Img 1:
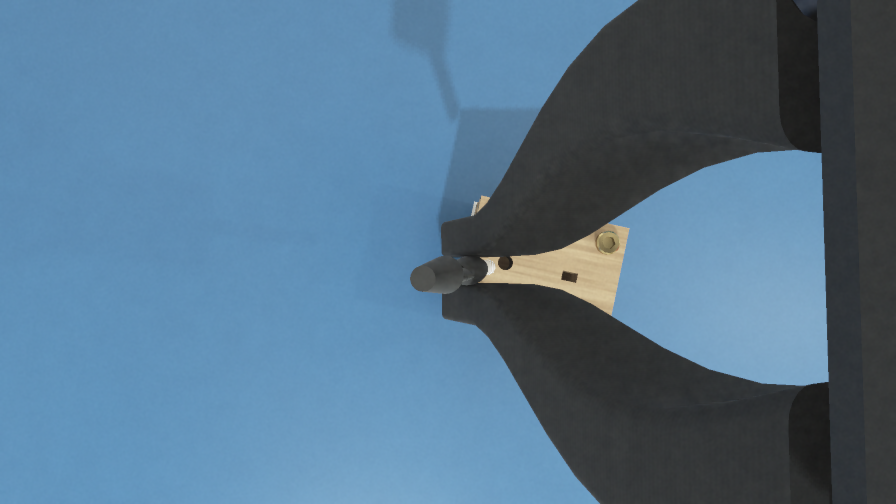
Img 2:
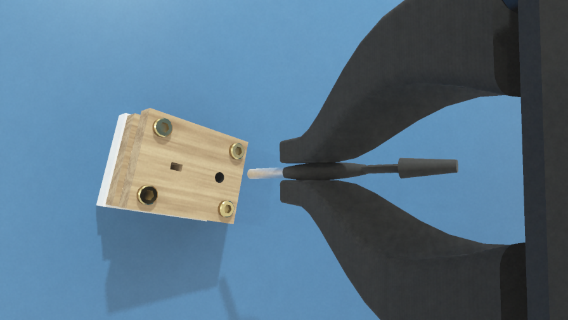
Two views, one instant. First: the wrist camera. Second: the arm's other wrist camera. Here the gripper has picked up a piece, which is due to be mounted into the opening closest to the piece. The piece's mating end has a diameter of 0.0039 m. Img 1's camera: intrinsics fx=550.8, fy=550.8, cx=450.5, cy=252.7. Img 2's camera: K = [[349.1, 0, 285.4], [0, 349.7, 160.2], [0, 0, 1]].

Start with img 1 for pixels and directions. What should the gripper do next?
Swing the piece's back end 12 deg right, pivoting on its tip. Move the piece 6 mm right and 1 mm up in the image. Then slide it straight in.
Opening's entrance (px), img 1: [505, 262]
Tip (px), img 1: [488, 267]
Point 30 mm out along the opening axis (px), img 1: [521, 260]
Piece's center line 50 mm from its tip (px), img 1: [453, 273]
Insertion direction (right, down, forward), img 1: [-0.02, 0.03, 1.00]
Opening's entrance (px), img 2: [219, 177]
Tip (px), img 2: [250, 174]
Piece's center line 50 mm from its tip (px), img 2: [376, 169]
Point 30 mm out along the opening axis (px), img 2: [268, 178]
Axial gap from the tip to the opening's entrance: 12 mm
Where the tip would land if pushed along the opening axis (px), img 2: [232, 174]
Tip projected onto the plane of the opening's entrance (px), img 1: [484, 267]
